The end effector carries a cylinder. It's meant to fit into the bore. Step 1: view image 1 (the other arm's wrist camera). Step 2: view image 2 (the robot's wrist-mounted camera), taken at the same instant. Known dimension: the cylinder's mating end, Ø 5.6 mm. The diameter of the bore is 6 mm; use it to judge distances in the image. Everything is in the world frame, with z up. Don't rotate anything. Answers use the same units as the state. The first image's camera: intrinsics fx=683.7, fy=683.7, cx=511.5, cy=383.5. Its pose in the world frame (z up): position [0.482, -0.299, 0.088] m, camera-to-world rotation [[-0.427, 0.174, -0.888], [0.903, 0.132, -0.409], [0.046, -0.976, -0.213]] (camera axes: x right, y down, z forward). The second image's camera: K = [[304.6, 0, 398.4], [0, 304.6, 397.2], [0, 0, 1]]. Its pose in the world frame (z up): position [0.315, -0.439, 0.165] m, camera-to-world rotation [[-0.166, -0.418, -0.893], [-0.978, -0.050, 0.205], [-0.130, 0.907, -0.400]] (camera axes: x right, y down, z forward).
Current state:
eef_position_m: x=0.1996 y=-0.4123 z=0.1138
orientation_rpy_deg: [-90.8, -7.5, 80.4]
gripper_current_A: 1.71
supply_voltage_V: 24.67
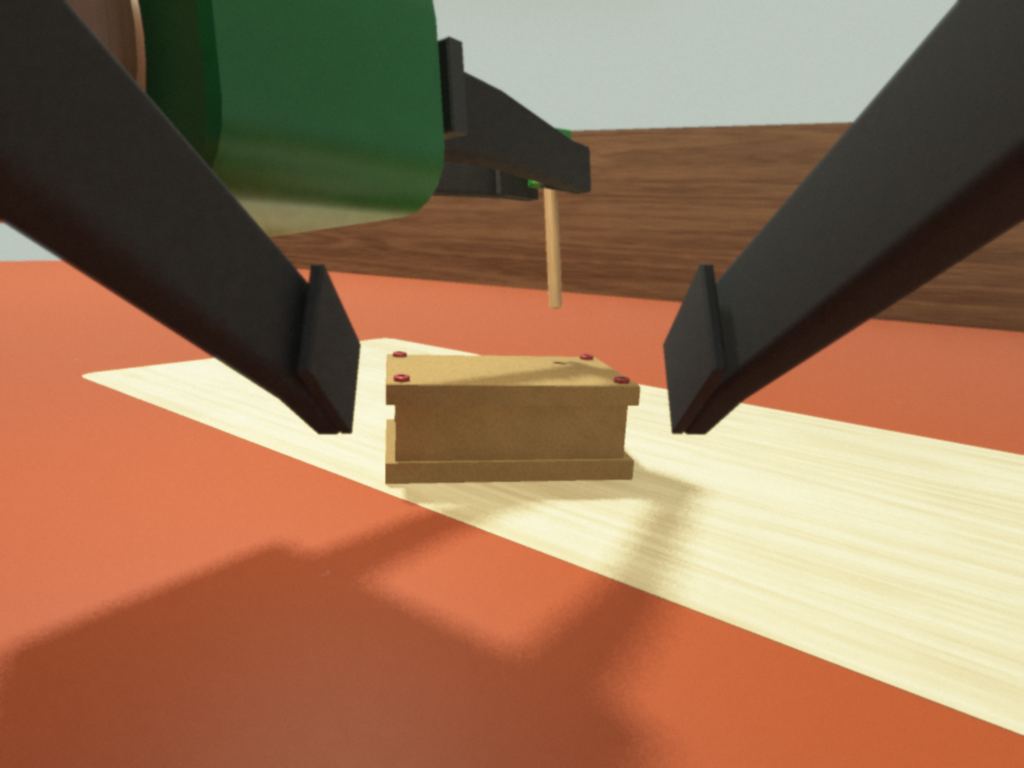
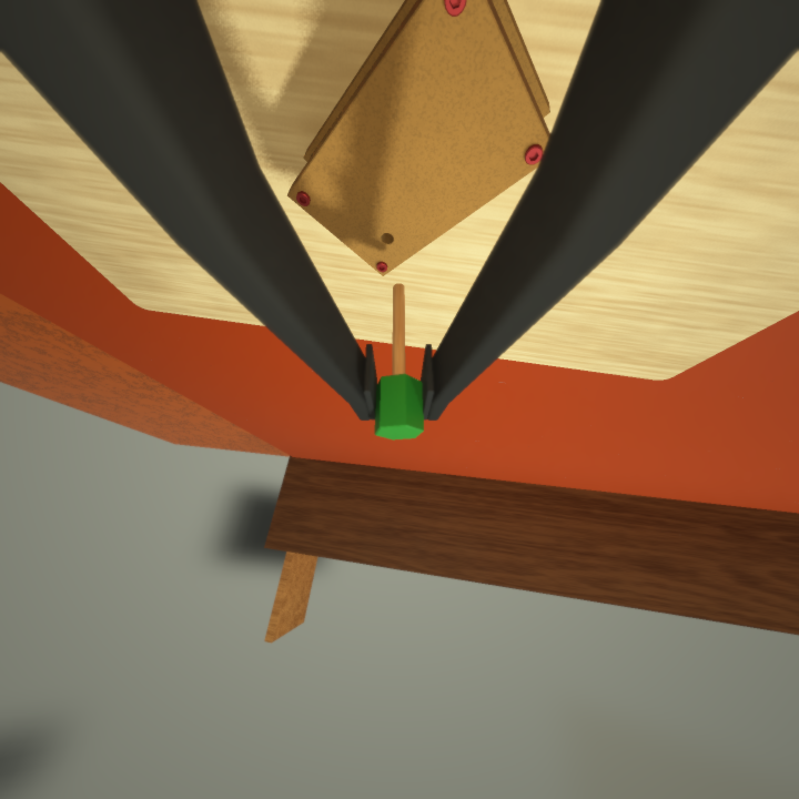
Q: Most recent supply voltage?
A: 24.67 V
